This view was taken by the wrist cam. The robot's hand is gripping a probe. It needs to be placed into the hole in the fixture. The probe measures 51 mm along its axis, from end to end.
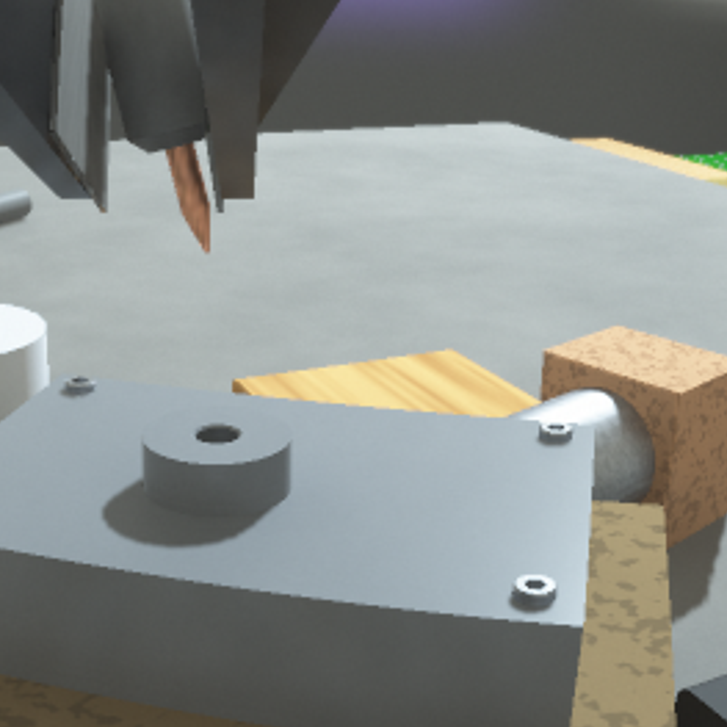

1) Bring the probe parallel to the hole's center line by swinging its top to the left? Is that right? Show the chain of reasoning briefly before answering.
Bottom at [207, 252]
20 mm back along its center line: [164, 88]
If it were straight, that would be at [206, 84]
The difference has a component of 42.5 px to the left
At about 8.58 px/mm, that's 42.5 / 8.58 = 5.0 mm
Its top leans asin(5.0 / 20) = 14° that way, so its bottom points to the right
Answer: No
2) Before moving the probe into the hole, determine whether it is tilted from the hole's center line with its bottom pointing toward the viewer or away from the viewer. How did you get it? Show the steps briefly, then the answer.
If it were straight, the probe would be seen about 76° from end-on
It's seen about 83° from end-on
Its top leans 83 - 76 = 7° away from the viewer, so its bottom points toward the viewer
Answer: Toward
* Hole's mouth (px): [216, 433]
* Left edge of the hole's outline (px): [194, 433]
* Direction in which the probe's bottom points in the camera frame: [0.25, 0.97, 0.08]
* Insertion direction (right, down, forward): [-0.01, 0.98, 0.19]
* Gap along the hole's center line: 23.3 mm
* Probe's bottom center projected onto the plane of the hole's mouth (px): [209, 434]
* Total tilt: 16 deg
